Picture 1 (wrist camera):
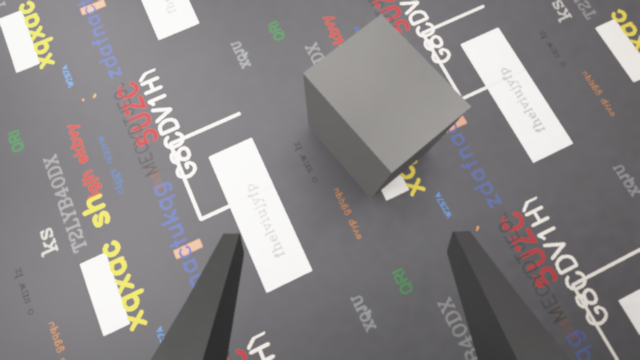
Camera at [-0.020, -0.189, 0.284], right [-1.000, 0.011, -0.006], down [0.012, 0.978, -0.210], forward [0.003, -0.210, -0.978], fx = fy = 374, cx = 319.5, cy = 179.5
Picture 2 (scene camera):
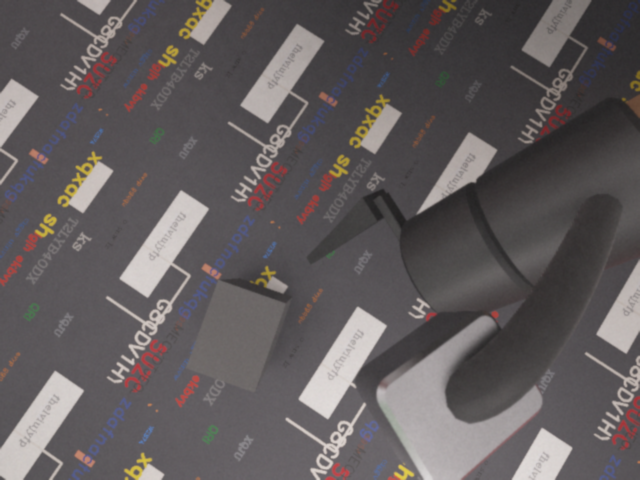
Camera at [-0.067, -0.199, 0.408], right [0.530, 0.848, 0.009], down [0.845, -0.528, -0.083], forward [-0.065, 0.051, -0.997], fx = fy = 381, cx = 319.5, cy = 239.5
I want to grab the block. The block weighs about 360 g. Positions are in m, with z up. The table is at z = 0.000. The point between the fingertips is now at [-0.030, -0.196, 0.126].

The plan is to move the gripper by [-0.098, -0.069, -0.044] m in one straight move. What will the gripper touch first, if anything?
The block

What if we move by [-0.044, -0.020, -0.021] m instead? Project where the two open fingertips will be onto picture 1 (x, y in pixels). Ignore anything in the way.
[343, 202] and [523, 200]

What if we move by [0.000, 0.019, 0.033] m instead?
[217, 299] and [488, 297]

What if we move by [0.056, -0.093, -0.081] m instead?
[189, 110] and [316, 109]

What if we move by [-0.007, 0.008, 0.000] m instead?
[257, 261] and [467, 259]

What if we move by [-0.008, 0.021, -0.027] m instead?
[269, 289] and [451, 288]

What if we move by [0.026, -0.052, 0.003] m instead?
[185, 124] and [382, 122]

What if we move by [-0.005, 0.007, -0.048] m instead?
[268, 259] and [429, 257]
